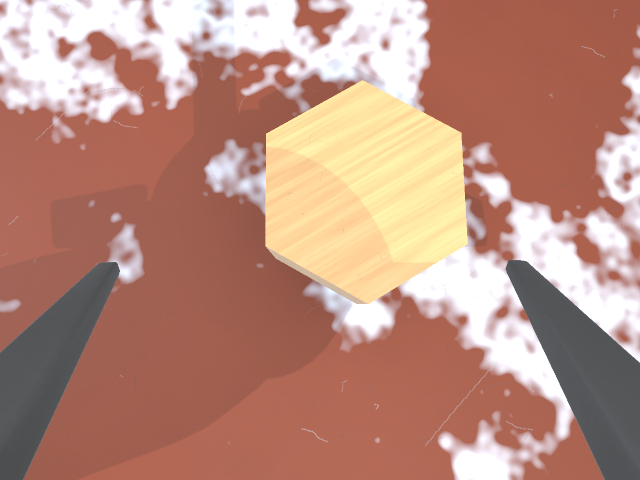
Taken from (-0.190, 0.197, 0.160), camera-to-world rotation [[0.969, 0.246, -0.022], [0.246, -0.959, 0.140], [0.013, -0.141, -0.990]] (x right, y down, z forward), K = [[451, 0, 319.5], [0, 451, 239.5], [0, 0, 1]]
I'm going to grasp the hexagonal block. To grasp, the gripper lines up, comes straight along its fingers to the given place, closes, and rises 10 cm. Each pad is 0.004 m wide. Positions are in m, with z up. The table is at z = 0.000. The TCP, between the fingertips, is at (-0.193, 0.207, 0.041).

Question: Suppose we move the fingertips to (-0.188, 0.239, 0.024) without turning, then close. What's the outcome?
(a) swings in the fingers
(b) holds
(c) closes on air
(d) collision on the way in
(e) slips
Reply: b

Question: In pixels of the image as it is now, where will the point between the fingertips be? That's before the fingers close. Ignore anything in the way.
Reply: (355, 174)

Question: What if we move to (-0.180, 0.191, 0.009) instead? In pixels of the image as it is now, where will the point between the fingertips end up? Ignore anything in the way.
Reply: (339, 331)

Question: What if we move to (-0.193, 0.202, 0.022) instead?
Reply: (310, 286)

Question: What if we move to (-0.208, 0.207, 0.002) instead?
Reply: (272, 264)
